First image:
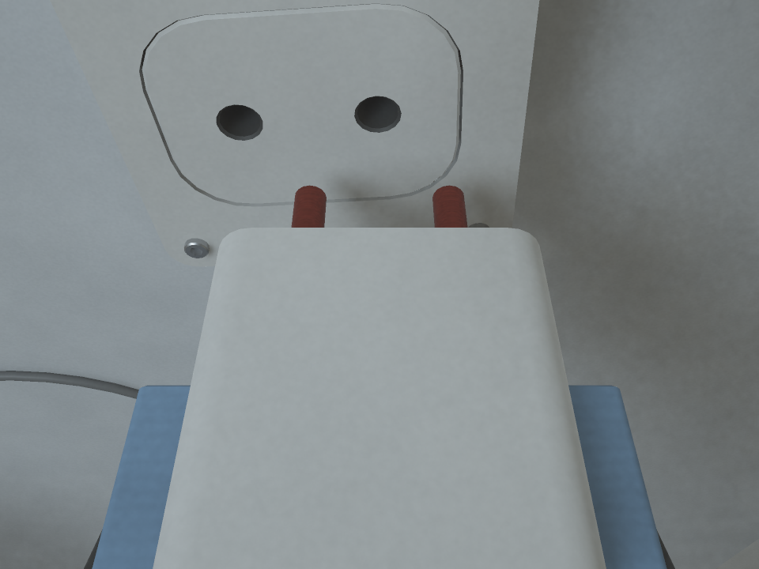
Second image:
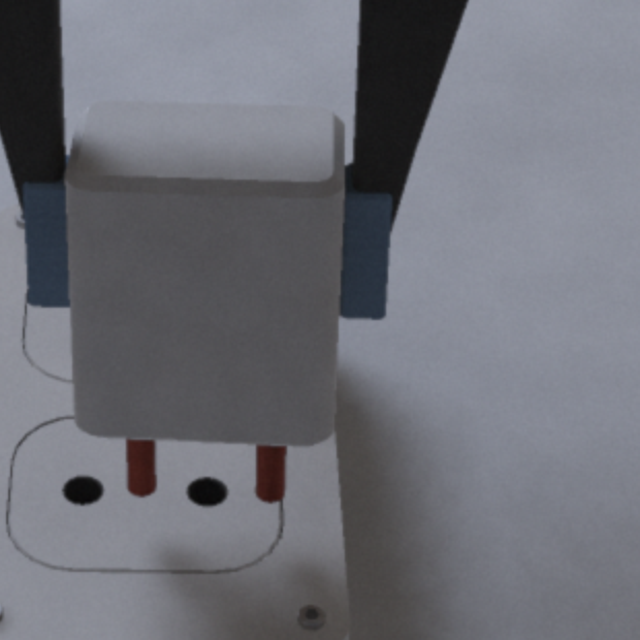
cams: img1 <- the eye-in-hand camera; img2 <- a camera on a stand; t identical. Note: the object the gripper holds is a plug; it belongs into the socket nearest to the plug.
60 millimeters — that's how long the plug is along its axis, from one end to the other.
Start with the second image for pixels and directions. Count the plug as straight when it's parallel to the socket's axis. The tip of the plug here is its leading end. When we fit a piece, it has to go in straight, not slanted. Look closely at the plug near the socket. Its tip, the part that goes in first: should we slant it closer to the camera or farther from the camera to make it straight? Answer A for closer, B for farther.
B

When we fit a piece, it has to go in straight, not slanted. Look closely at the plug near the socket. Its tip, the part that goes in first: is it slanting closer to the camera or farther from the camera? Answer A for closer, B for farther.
A

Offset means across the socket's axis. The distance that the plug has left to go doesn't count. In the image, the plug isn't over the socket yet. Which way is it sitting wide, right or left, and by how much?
Right, 9.1 mm

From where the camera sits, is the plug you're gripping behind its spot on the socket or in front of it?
In front

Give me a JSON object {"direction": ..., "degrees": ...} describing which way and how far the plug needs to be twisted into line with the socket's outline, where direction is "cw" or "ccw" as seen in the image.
{"direction": "ccw", "degrees": 3.7}

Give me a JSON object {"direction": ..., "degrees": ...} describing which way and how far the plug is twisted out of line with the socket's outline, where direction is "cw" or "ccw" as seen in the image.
{"direction": "cw", "degrees": 3.7}

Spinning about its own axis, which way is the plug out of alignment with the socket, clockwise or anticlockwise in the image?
It's out clockwise.
